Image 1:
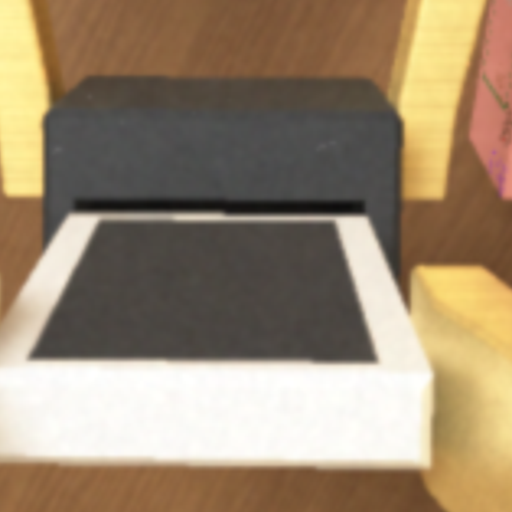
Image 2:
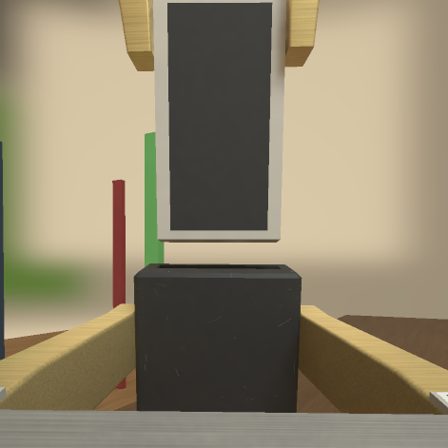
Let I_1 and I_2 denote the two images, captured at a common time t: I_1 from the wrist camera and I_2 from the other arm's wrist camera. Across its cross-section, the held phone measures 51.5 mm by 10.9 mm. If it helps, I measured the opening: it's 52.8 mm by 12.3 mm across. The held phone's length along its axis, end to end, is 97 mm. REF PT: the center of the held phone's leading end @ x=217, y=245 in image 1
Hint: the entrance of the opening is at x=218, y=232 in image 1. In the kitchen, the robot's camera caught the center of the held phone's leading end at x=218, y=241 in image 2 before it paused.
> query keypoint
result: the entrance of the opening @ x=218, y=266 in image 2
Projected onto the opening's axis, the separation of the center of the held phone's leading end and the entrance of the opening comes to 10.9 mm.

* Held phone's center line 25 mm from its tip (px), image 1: x=214, y=277
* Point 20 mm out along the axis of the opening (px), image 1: x=216, y=256
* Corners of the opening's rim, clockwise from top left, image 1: x=73, y=197, x=364, y=200, x=363, y=267, x=74, y=264
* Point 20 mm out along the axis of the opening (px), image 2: x=219, y=220
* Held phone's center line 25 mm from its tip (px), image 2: x=219, y=182
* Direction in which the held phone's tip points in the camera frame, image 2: [0.00, 0.99, 0.16]
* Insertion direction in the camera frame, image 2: [-0.01, 0.99, 0.16]
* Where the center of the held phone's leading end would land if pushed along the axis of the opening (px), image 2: x=218, y=266
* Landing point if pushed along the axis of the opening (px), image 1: x=219, y=232
